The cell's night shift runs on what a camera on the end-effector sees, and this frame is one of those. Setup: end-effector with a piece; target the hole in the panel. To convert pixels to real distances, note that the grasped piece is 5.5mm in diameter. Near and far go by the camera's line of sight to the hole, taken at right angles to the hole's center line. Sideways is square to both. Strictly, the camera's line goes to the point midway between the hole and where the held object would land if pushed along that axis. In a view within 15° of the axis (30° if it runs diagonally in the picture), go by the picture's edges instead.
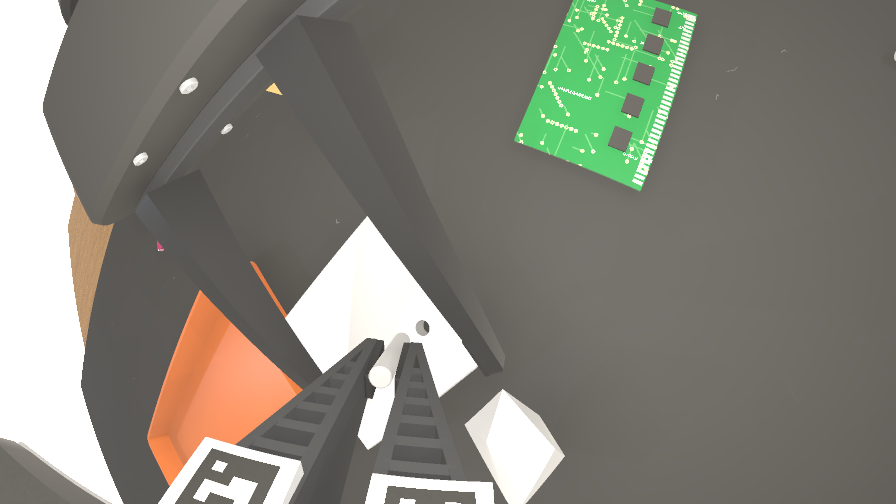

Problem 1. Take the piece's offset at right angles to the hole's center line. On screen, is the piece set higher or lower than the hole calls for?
lower

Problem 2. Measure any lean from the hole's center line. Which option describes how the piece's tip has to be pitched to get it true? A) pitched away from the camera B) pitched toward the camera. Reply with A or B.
B

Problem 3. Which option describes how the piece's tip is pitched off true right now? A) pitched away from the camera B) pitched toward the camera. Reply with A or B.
A

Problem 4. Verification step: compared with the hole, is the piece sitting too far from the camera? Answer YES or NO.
YES

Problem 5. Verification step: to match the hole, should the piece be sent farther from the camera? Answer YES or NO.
NO

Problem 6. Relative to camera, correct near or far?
Near

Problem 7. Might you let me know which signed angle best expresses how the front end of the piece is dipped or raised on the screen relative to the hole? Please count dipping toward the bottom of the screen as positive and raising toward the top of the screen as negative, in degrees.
-9°
